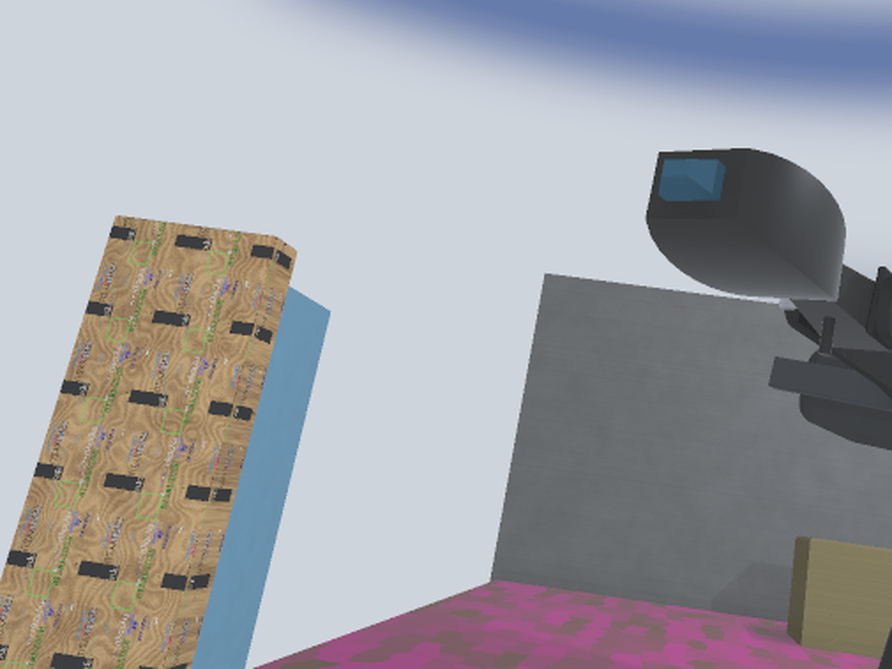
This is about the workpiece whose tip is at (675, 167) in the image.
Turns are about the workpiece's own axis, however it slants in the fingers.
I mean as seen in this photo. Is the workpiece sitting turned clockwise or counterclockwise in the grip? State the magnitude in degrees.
Counterclockwise, 5 degrees
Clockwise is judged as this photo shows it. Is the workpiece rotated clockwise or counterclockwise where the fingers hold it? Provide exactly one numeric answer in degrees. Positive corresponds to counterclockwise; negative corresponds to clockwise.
5
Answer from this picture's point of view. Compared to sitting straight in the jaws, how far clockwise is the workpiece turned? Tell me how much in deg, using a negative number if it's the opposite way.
-5
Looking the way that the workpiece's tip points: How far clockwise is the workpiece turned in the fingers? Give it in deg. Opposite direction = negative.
5
